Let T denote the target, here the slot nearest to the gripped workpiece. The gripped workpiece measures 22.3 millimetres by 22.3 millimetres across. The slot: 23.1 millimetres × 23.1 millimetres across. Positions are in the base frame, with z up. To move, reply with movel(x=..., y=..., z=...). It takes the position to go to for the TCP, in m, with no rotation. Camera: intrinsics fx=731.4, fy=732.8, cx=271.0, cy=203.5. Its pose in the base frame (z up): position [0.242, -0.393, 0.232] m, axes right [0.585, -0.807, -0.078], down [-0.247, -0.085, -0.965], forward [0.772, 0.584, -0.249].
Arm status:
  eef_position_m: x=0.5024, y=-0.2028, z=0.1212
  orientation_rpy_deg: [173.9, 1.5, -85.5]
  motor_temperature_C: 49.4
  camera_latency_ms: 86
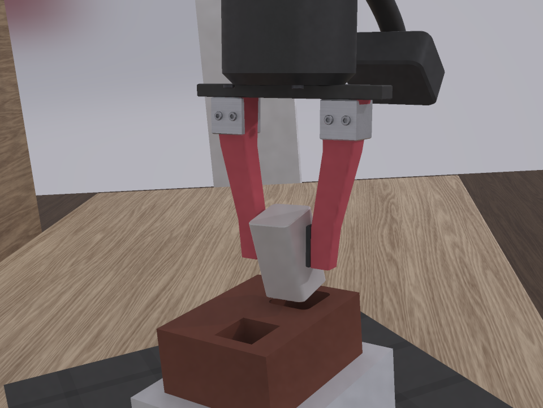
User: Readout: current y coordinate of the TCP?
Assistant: -0.2028
